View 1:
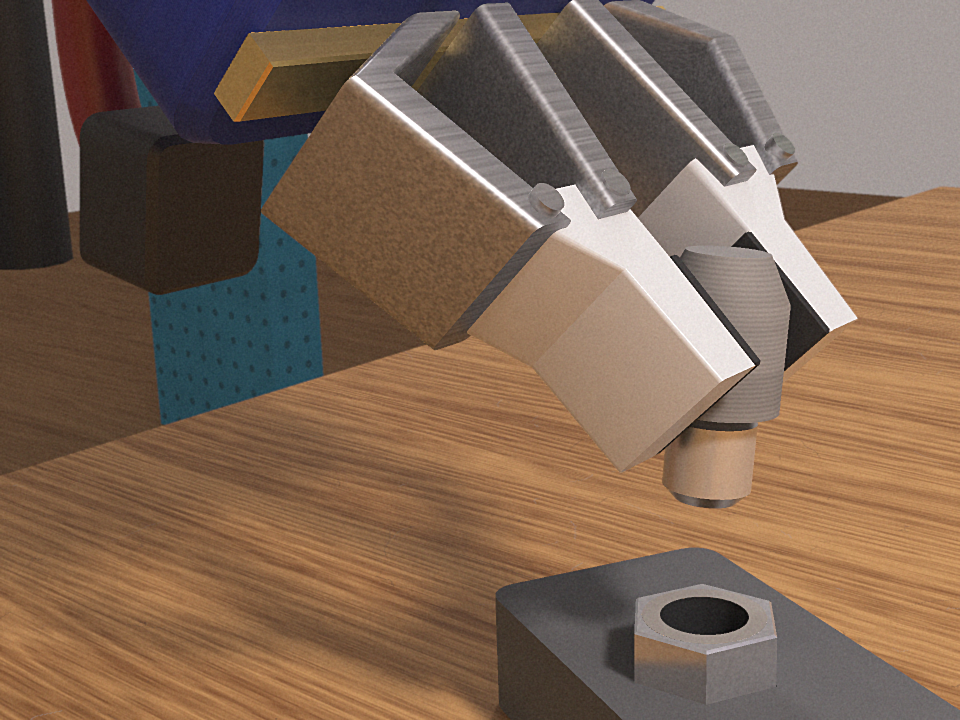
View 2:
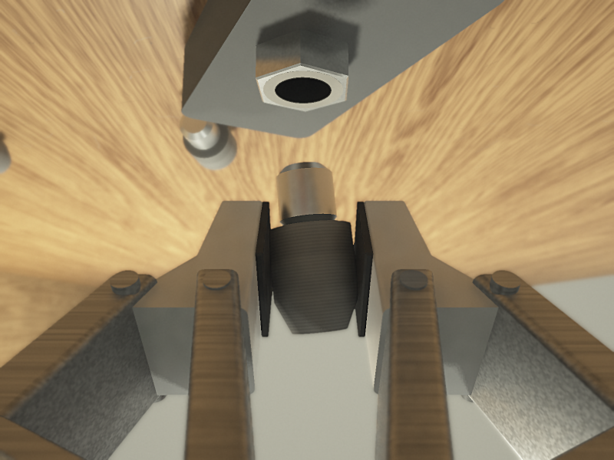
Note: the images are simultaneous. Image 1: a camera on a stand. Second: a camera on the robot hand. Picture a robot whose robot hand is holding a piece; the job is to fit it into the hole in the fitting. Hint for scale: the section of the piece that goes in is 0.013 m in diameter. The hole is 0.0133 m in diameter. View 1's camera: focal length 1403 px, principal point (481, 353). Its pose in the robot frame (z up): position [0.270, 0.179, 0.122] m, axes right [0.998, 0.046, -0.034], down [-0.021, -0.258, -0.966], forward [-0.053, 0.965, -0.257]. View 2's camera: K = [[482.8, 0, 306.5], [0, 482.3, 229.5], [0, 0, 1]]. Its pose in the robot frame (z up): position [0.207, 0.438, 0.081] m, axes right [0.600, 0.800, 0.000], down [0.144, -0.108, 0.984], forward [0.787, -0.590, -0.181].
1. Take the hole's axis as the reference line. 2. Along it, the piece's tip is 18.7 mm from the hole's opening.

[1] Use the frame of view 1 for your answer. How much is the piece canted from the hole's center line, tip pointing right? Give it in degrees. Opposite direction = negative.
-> -5

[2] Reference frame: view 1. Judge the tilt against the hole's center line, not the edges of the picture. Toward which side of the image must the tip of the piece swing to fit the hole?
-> Right

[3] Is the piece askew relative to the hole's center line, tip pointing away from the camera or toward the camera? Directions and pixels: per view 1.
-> toward

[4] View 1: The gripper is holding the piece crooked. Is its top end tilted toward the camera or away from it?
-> away
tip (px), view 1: (705, 498)
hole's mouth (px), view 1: (704, 615)
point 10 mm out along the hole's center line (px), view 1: (704, 553)
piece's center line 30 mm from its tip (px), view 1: (724, 297)
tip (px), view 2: (303, 167)
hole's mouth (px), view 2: (303, 90)
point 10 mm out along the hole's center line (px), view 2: (303, 131)
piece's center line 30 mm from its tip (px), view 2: (316, 300)
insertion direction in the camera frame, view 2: [0.00, -0.98, 0.18]
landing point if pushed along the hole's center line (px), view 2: (303, 90)
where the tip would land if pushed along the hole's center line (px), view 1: (704, 615)
